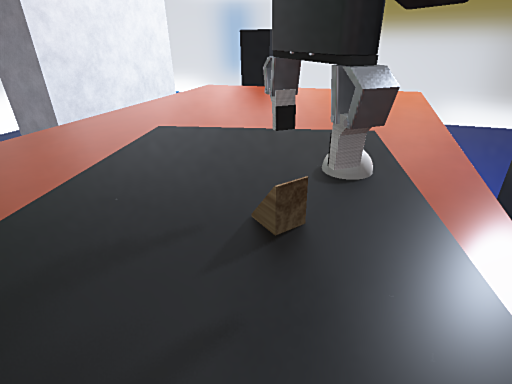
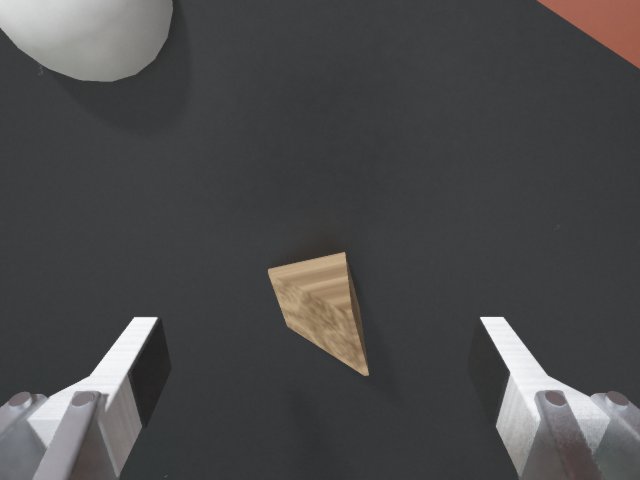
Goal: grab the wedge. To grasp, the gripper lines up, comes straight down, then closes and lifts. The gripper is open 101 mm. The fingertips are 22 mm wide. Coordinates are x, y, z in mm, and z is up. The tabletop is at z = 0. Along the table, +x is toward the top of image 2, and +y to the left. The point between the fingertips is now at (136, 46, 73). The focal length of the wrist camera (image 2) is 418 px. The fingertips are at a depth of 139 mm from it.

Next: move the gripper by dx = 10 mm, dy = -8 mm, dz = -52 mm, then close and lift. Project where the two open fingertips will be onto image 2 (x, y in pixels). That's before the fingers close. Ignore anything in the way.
(221, 245) and (454, 245)

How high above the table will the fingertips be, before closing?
22 mm

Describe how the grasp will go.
The fingers miss it, and close on air.

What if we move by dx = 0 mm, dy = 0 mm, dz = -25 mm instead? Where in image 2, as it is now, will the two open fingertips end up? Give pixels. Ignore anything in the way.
(188, 300) and (449, 299)
